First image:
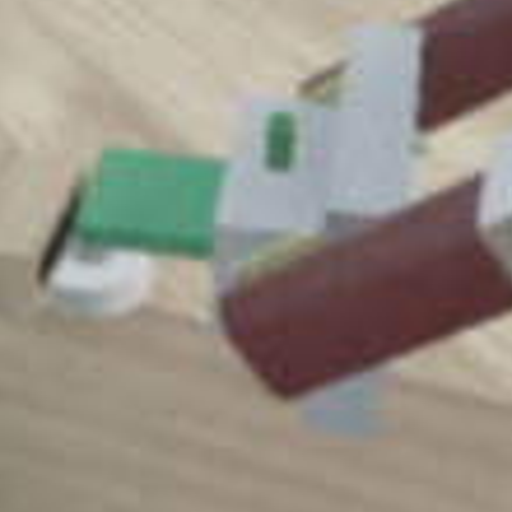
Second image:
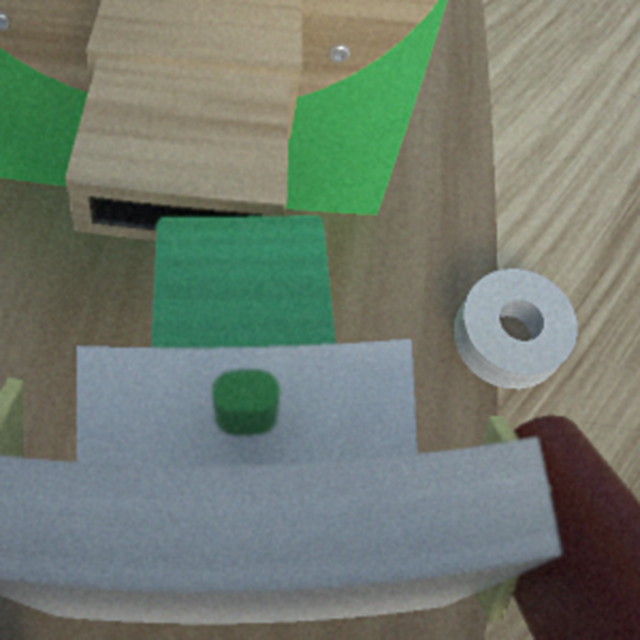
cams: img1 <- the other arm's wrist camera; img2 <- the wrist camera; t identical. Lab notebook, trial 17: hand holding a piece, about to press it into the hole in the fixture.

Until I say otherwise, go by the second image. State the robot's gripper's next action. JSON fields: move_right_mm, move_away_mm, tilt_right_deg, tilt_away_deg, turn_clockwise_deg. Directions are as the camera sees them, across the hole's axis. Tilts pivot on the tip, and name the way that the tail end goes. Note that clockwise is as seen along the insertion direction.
{"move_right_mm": -10.4, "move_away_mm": 3.9, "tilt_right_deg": -5, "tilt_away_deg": 0, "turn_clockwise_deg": 4}
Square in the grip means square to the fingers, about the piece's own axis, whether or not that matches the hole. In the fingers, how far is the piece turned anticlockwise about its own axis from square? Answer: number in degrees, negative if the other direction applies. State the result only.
6
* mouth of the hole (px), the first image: (60, 237)
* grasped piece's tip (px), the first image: (88, 193)
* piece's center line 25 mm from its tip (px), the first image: (217, 208)
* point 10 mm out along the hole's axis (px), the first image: (111, 245)
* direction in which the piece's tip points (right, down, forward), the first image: [-0.96, -0.11, 0.26]
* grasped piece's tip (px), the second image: (240, 226)
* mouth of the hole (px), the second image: (174, 219)
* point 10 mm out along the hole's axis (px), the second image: (167, 272)
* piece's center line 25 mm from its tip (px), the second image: (244, 374)
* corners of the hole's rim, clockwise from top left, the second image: (92, 198), (258, 215), (254, 238), (95, 221)
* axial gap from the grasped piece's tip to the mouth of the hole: 2.6 mm
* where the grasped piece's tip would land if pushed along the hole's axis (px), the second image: (241, 213)
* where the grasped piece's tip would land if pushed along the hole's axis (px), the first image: (76, 192)
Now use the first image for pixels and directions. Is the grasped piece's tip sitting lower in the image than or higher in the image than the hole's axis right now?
higher
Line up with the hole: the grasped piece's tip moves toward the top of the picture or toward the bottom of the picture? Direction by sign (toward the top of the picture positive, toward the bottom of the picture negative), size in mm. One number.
-9.1
